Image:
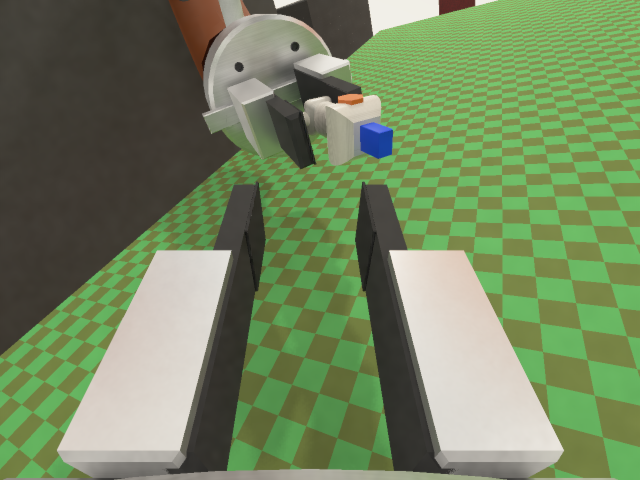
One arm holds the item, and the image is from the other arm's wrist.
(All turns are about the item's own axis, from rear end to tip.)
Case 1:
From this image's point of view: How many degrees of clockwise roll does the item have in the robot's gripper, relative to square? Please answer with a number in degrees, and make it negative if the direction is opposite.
+9.7

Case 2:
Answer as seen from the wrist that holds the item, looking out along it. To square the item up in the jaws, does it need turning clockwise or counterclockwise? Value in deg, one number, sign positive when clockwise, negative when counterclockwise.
+9.7
